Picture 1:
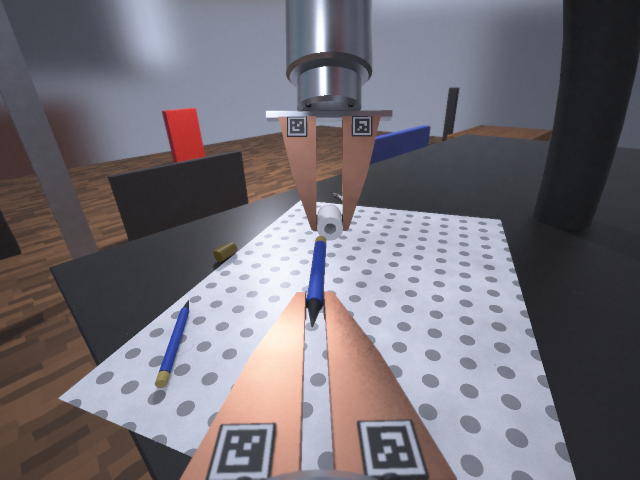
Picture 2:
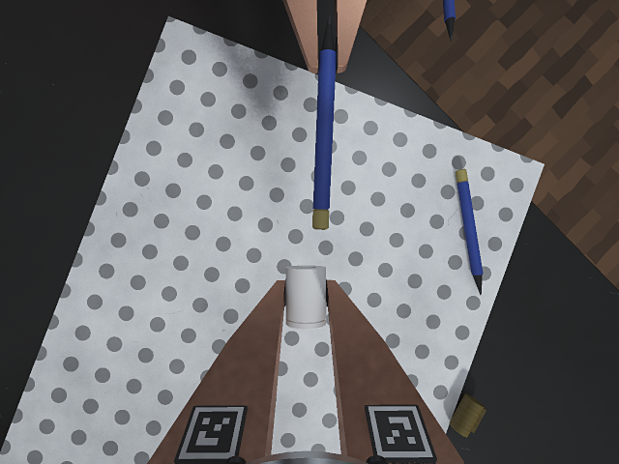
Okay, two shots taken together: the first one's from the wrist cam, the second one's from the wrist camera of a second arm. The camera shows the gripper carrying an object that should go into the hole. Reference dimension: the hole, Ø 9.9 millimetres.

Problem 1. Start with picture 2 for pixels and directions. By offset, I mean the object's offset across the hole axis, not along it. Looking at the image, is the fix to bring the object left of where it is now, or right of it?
The fix is to bring it left.
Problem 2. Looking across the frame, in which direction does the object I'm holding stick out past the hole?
To the right.
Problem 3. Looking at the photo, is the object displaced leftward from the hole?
No
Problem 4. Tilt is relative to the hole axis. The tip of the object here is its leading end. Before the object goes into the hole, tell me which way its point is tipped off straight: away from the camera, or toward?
Away
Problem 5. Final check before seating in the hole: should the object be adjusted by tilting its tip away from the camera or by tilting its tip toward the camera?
It should be adjusted by tilting its tip 6° toward the camera.
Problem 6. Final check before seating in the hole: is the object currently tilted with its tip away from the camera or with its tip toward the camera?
It is tilted with its tip 6° away from the camera.
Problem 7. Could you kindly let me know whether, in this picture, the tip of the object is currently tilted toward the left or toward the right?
The tip is tilted toward the left.
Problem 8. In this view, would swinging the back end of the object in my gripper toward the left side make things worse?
No
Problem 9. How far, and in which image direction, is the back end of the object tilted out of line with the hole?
2° to the right
